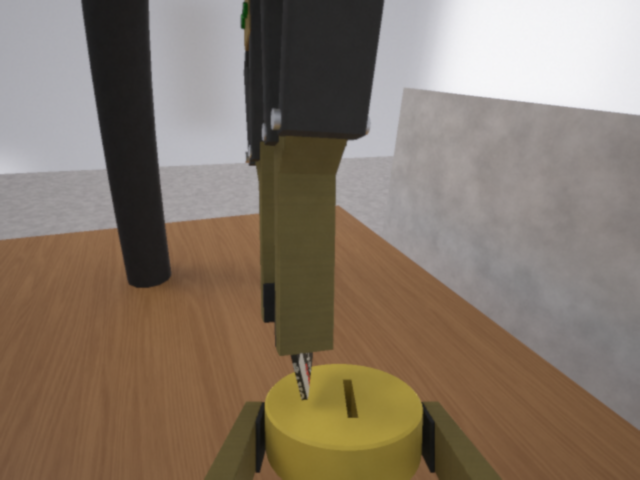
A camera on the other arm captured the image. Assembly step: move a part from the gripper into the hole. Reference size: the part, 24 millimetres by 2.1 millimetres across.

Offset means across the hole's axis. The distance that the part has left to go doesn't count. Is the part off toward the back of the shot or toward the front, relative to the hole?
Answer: Toward the back

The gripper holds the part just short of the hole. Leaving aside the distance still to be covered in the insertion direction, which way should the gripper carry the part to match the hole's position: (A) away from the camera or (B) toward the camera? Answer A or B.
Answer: B

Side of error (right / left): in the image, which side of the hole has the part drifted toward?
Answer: Left

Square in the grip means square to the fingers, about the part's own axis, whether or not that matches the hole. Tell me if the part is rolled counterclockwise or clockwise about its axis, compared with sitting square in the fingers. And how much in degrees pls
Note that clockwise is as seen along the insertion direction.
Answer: 22° clockwise

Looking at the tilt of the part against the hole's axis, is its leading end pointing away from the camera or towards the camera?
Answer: away

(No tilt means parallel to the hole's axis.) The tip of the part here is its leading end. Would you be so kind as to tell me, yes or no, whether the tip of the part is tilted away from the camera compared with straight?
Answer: Yes
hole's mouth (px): x=349, y=396
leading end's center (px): x=308, y=375
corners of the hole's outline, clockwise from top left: x=342, y=379, x=351, y=379, x=358, y=418, x=347, y=418
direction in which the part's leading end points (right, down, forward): [0.18, 0.94, 0.30]
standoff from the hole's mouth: 5.7 mm
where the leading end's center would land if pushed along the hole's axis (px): x=308, y=390
